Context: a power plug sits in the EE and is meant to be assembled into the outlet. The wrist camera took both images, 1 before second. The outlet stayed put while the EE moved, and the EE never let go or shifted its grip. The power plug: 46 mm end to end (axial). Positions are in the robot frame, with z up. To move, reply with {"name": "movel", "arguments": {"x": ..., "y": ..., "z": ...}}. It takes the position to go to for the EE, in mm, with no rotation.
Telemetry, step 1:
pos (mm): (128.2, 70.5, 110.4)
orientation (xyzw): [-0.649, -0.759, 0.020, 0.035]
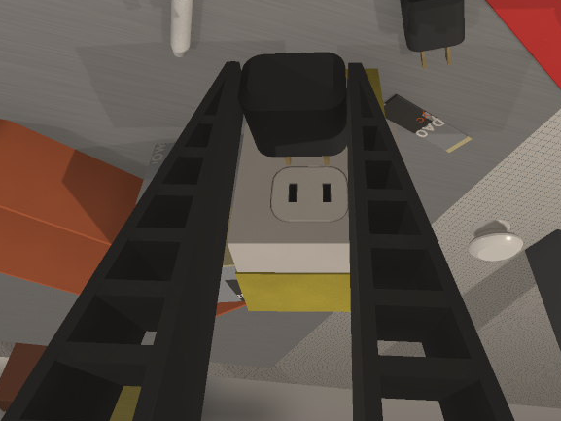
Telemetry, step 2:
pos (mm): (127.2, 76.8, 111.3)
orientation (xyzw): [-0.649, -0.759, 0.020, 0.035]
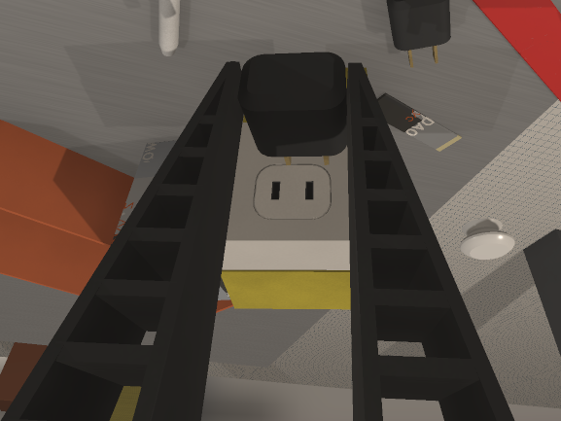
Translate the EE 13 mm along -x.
{"name": "movel", "arguments": {"x": 114.2, "y": 76.8, "z": 111.3}}
